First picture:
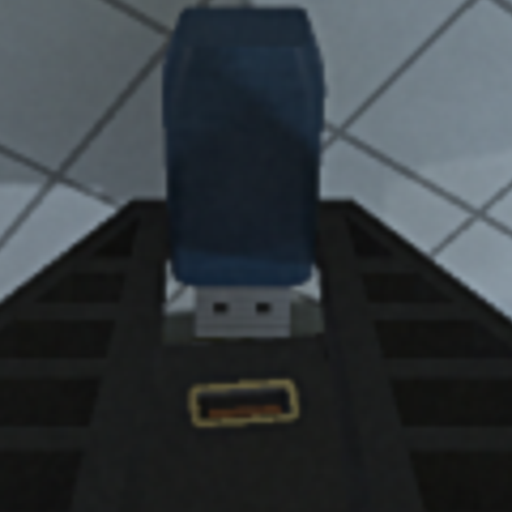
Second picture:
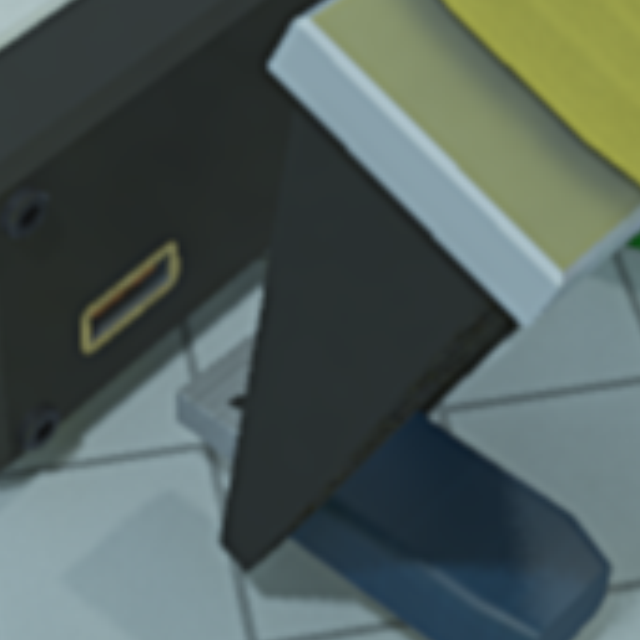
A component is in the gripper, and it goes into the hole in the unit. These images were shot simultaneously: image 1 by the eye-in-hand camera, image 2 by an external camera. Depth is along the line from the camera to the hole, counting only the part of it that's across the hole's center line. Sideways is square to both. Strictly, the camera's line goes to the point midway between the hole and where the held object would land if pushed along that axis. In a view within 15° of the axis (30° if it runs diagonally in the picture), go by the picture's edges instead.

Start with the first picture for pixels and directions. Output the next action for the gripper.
Turn the component 5 deg counterclockwise, as seen from its back end. Move the component 3 mm towards the camera. Then push it straight in.

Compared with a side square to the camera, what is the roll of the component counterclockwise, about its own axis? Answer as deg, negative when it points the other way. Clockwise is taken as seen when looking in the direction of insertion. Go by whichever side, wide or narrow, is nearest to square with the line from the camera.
0

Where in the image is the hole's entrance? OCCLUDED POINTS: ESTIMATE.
(243, 402)

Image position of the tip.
(242, 325)

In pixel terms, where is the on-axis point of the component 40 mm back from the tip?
(243, 70)

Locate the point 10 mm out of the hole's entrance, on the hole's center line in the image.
(244, 353)

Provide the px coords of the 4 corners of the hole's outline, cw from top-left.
(196, 391), (287, 385), (292, 414), (198, 421)

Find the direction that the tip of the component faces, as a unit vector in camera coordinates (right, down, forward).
[0.00, 0.75, 0.66]

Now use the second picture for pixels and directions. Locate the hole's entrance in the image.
(130, 297)

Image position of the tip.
(213, 374)

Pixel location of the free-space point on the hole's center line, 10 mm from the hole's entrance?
(200, 346)

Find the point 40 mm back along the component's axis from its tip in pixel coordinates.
(522, 591)

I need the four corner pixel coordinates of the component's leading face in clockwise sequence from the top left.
(175, 390), (253, 330), (250, 360), (173, 420)

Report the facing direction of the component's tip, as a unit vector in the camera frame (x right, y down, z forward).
[-0.77, -0.44, 0.47]

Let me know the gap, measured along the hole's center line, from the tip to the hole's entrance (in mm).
12 mm

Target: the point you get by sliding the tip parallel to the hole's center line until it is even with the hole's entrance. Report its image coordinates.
(130, 316)

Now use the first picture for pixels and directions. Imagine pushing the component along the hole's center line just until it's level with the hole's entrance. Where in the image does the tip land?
(242, 384)

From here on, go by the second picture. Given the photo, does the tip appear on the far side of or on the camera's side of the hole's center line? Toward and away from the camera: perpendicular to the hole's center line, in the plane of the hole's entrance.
Far side

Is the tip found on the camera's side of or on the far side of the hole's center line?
Far side

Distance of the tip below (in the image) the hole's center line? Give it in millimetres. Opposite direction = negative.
2
